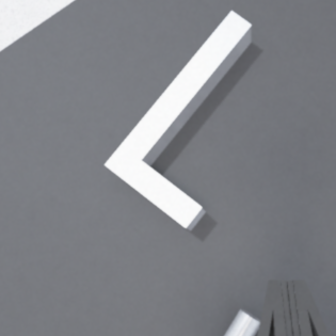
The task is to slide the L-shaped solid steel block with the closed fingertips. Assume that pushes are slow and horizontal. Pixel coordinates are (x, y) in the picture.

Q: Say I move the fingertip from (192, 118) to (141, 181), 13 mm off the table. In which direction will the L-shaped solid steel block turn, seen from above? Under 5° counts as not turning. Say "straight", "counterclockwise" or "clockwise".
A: straight
